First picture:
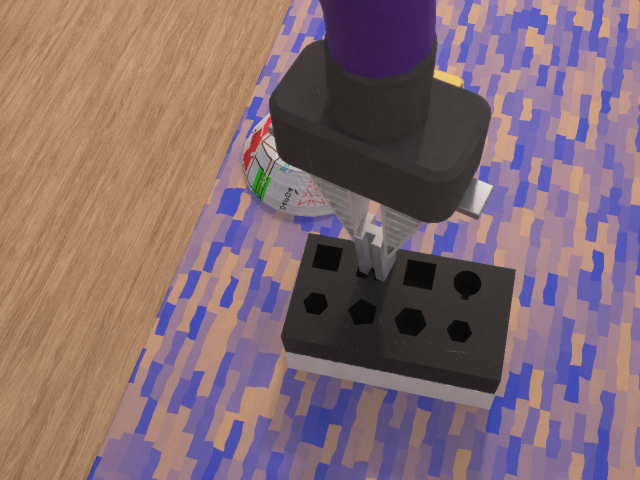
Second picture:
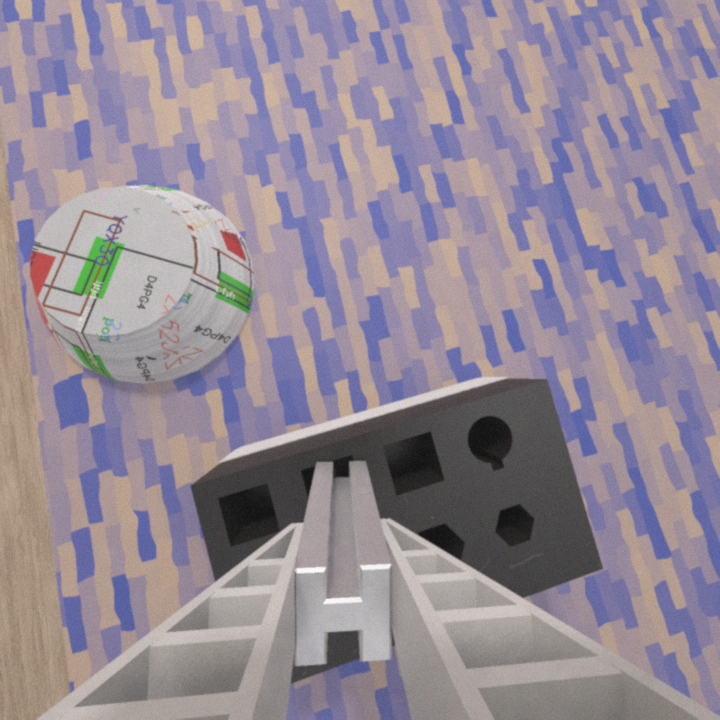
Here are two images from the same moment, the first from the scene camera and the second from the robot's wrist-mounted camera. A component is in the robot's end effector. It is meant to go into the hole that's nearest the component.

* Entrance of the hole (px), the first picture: x=373, y=266
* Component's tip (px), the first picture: x=377, y=265
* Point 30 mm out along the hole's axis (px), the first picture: x=372, y=247
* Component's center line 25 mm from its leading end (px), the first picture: x=376, y=252
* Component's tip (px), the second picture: x=341, y=485
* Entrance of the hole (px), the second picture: x=333, y=488
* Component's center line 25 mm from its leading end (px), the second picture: x=341, y=518
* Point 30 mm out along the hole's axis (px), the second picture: x=333, y=523
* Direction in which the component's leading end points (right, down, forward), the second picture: [-0.07, -0.01, 1.00]
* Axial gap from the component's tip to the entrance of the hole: 1 mm
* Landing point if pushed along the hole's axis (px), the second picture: x=341, y=484
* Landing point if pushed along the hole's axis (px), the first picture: x=377, y=266
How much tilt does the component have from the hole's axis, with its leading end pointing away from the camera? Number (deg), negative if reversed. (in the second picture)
-4
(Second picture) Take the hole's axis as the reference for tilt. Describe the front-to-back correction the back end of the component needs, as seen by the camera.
Leaning toward the camera
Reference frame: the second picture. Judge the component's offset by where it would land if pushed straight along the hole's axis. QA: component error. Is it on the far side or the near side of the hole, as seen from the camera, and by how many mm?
Near side, 1 mm
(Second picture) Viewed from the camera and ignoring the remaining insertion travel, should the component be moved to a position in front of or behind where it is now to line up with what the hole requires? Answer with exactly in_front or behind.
behind
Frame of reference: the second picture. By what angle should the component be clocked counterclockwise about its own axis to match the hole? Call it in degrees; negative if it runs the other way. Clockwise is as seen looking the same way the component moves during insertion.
15
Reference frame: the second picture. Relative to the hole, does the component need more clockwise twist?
No.
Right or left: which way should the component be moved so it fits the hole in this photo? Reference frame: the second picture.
left
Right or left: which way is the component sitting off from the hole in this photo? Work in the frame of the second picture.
right
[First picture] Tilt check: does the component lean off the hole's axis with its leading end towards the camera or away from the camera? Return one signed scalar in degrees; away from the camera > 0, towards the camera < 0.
3
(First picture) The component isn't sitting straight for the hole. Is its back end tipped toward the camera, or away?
Toward
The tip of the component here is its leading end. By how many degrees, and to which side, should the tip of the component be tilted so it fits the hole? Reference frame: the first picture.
3° to the left
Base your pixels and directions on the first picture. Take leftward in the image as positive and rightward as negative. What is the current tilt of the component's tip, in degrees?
-3°
